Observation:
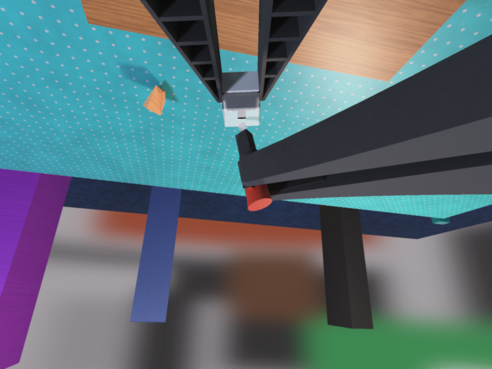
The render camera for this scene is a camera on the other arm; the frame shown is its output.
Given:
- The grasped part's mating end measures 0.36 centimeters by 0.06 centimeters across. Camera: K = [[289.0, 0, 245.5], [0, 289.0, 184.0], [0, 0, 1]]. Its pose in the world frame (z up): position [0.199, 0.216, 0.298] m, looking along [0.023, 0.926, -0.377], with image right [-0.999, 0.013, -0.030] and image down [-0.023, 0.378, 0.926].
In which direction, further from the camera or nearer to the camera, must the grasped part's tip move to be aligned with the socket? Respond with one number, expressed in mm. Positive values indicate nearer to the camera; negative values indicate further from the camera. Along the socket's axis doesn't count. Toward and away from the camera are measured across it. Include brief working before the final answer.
Leading end at [241, 123], socket at [241, 118]
Gap along the axis ≈ 3.8 mm
Pushed straight in, it lands at [240, 116]
Its miss has a component of 1.3 px nearer to the camera
Scale that way ≈ 1.22 px/mm
Offset = 1.3 / 1.22 = 1.1 mm
=> -1.1
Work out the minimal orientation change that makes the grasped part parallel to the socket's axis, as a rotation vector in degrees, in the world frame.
[-11, 8, -1]
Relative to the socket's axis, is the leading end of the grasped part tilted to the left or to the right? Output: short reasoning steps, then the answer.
Leading end at [241, 123]
30 mm back along its center line: [252, 172]
If it were straight, that would be at [243, 180]
The difference has a component of 9.0 px to the right
At about 2.3 px/mm, that's 9.0 / 2.3 = 3.9 mm
Its rear end leans asin(3.9 / 30) = 7° that way, so its leading end points to the left
=> left
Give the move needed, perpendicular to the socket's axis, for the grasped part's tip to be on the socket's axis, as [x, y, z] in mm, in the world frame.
[-0.4, 1.0, 0.0]
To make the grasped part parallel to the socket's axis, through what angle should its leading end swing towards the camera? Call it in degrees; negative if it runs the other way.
11
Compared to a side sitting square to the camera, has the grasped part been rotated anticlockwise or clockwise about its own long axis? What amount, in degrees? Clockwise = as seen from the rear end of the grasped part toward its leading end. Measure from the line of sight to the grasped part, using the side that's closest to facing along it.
Can't tell exactly from this view: somewhere between 22° anticlockwise and 75° anticlockwise. I'd look again from closer, or from another side.
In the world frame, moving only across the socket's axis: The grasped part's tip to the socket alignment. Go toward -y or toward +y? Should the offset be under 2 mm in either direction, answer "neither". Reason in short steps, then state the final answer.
Move to the right ≈ 0.4 mm, along [-1.00, 0.00, -0.07]
Move further from the camera ≈ 1.0 mm, along [0.00, 1.00, 0.01]
y: 0.4 × 0.0 + 1.0 × 1.0 = 1.0 mm
=> neither
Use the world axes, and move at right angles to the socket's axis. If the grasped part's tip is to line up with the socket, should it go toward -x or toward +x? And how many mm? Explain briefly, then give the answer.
Move to the right ≈ 0.4 mm, along [-1.00, 0.00, -0.07]
Move further from the camera ≈ 1.0 mm, along [0.00, 1.00, 0.01]
x: 0.4 × -1.0 + 1.0 × 0.0 = -0.4 mm
=> -x, 0.4 mm
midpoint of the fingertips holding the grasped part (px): [242, 181]
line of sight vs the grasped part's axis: 45°
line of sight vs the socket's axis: 54°
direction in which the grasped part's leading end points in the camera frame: [-0.17, -0.82, 0.55]
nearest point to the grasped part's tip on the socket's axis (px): [242, 124]
